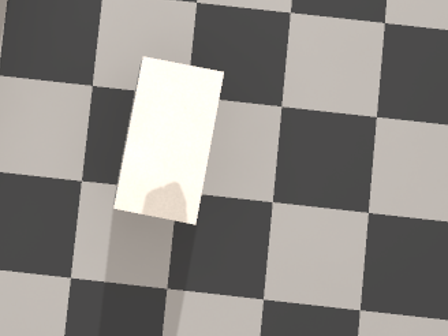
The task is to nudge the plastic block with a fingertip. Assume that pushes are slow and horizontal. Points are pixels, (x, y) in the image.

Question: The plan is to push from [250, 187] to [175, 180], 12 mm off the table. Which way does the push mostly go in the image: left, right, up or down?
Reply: left

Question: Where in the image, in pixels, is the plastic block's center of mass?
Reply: [165, 139]

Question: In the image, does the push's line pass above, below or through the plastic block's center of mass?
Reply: Below it

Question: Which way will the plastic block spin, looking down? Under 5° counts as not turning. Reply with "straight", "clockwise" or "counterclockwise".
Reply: clockwise
